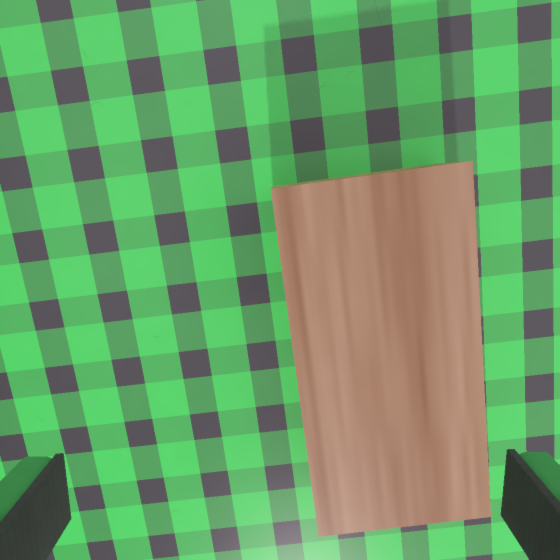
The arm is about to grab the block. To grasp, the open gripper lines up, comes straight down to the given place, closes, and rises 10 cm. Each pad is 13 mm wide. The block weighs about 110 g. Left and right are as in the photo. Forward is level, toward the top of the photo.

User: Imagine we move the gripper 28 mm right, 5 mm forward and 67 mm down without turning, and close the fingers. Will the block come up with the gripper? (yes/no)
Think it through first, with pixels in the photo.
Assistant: Open fingertips: [248, 338] and [498, 335]
Their height above the table: 20 mm
Way in: clear.
The fingers overlap it by 9 mm from their tips.
Width at the pads: 56 mm
Once gripped, the pads press on it about 5° from head-on.
Weight: about 110 g
Center of mass: [379, 347], 6 mm horizontally from the middle of where it's gripped
The pads can hold that.
Answer: yes

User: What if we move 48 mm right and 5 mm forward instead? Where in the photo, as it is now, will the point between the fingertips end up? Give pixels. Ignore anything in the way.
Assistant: [554, 458]
